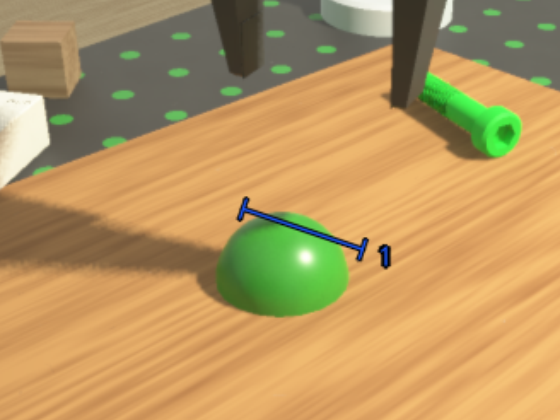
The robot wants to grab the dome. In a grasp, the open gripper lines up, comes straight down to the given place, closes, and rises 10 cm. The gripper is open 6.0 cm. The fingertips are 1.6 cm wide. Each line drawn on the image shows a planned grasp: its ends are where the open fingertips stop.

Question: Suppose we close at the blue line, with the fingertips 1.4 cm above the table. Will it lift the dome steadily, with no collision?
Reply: No.
